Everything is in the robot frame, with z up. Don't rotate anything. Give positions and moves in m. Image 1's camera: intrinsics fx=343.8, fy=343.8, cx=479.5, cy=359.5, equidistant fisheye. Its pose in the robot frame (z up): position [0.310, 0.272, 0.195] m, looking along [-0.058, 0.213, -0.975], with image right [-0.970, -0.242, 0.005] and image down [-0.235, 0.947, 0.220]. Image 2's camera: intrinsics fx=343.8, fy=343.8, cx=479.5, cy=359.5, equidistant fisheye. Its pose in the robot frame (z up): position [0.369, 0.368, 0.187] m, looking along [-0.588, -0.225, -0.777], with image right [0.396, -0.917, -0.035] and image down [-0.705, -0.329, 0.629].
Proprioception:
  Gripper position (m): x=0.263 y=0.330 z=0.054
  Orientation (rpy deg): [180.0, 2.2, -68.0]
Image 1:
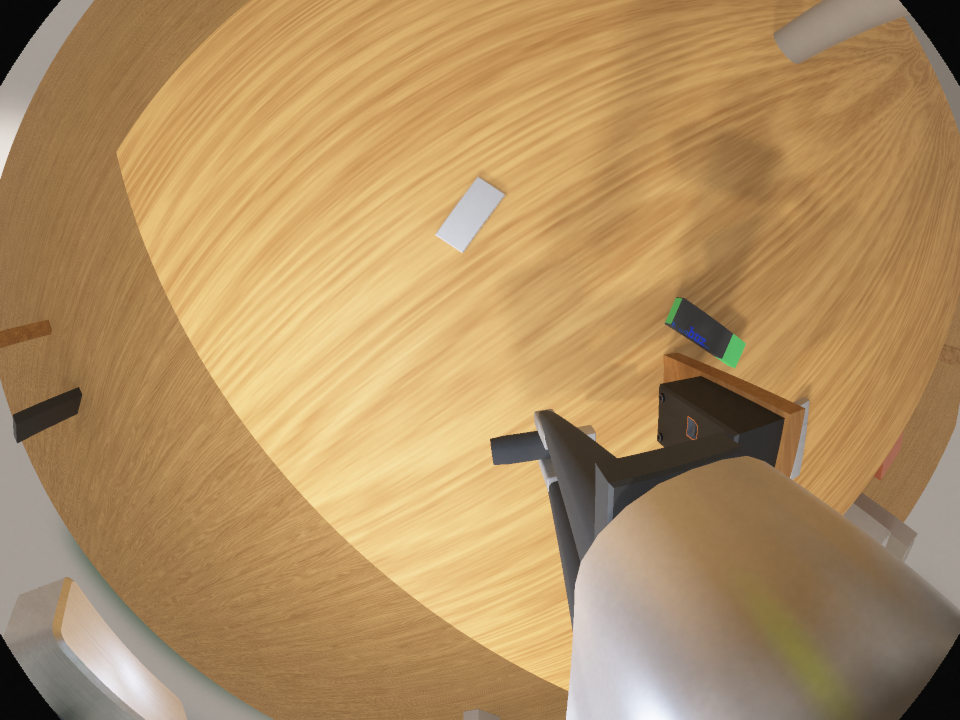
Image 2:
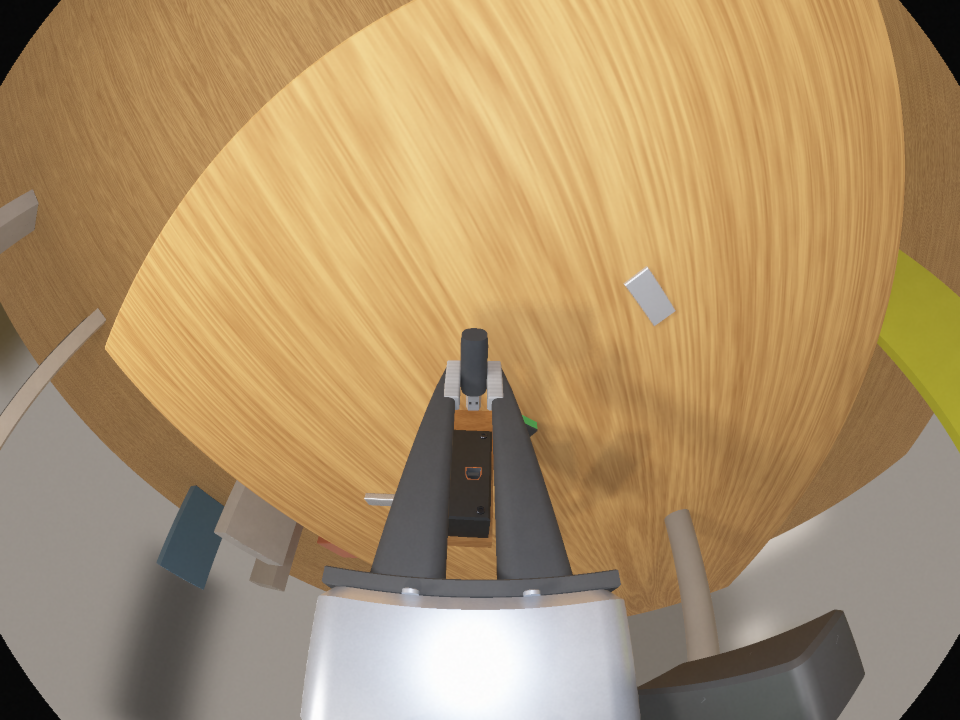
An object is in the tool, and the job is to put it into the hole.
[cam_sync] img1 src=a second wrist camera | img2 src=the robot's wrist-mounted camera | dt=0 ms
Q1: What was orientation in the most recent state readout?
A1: [180.0, 2.2, -68.0]
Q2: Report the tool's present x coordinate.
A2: 0.263 m
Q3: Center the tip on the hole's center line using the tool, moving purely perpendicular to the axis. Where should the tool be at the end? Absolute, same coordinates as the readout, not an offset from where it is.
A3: x=0.263 y=0.329 z=0.070
